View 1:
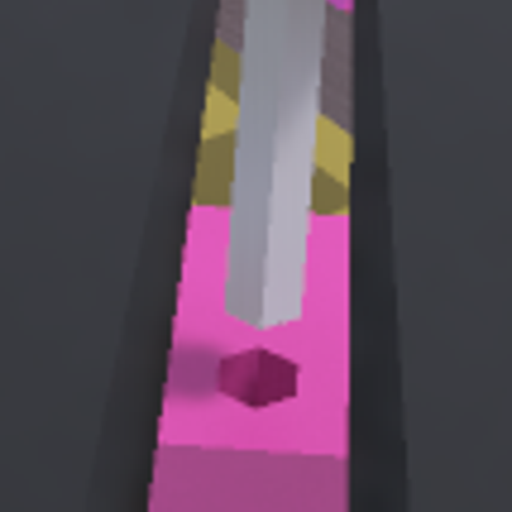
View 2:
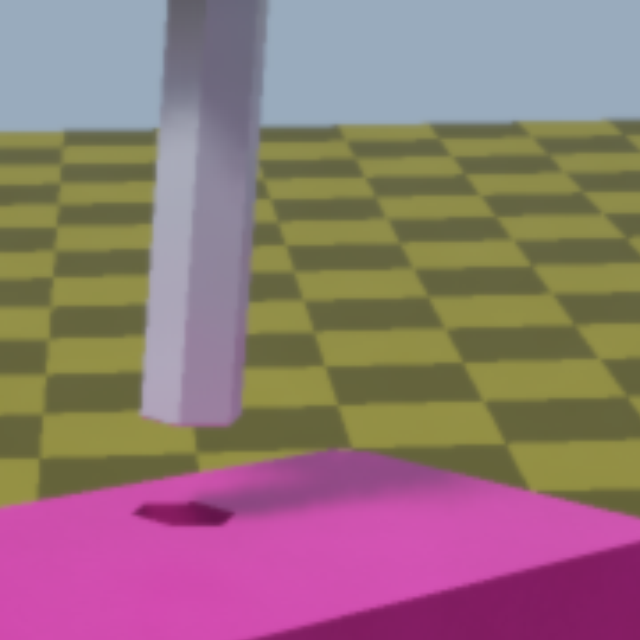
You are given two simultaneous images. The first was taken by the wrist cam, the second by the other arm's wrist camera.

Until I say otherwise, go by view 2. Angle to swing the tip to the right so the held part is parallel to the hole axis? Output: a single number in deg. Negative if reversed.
0
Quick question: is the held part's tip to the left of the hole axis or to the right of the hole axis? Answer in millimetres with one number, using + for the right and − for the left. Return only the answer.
0.0
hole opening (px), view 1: (257, 377)
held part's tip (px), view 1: (263, 302)
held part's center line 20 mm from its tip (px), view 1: (277, 116)
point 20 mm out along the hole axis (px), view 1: (271, 193)
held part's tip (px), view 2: (191, 417)
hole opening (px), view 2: (184, 513)
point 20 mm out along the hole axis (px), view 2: (200, 279)
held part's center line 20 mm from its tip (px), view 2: (206, 181)
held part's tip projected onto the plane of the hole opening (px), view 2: (184, 513)
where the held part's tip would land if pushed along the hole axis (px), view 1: (257, 377)
